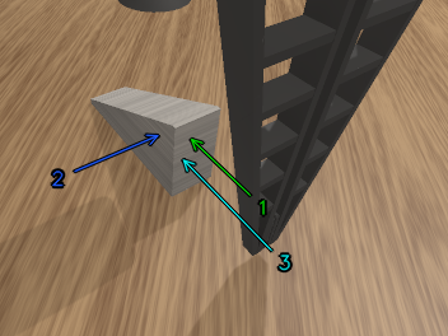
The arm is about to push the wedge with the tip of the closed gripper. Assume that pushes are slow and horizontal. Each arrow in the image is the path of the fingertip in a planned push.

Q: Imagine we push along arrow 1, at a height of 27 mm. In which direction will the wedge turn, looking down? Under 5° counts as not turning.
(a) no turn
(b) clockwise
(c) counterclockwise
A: a
